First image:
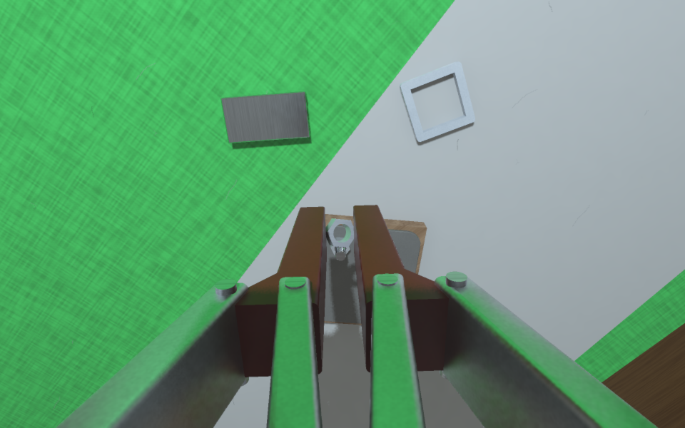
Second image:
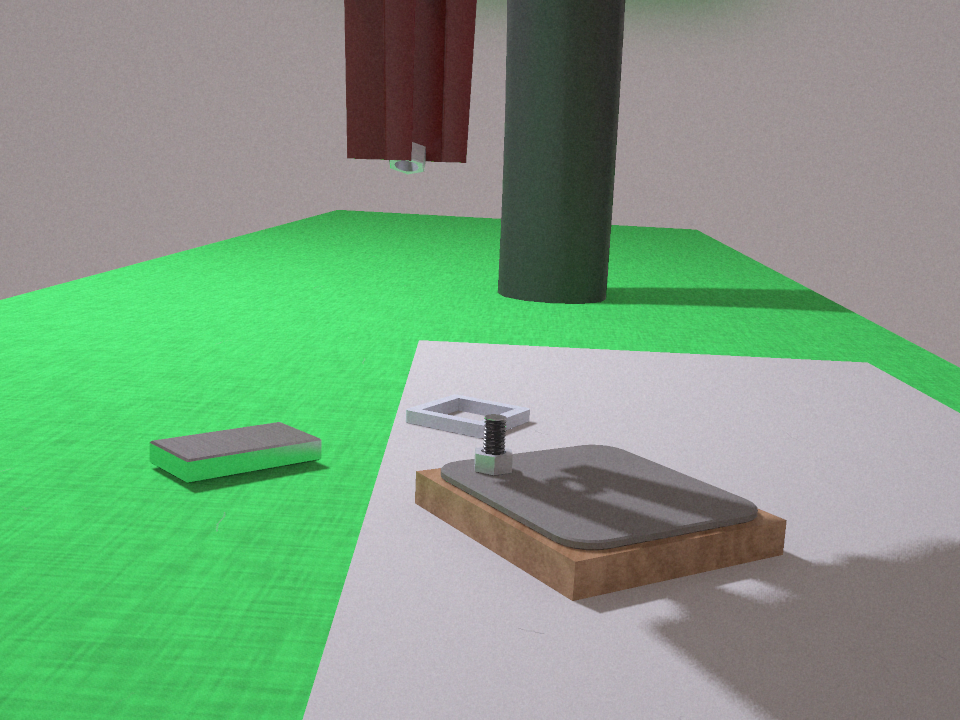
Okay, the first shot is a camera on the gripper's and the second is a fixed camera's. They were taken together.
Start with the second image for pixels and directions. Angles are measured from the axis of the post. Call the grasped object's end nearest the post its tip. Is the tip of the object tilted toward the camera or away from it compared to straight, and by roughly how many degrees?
Toward the camera, 26.8°
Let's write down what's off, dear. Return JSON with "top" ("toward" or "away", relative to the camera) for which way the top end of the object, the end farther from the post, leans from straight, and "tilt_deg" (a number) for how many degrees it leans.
{"top": "away", "tilt_deg": 26.8}
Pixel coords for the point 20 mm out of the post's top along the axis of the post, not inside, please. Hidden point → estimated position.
(499, 341)
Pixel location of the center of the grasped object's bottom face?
(406, 166)
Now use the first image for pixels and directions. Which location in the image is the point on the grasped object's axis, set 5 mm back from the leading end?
(342, 233)
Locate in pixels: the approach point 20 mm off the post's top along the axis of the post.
(341, 275)
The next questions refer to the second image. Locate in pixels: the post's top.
(495, 416)
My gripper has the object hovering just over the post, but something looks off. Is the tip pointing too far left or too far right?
Too far left.
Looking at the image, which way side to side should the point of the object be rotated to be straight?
Right
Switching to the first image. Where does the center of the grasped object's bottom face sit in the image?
(337, 232)
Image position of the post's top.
(340, 256)
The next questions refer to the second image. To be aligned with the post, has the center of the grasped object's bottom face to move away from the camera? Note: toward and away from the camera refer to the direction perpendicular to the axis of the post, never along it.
no
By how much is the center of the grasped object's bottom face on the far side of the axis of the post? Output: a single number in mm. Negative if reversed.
+33.1
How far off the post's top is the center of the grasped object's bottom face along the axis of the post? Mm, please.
62.3 mm
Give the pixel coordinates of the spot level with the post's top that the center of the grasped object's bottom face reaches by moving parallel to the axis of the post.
(398, 384)
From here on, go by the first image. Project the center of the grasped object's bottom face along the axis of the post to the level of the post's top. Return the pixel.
(336, 181)
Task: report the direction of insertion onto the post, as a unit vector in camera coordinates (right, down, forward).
[-0.02, -0.37, 0.93]
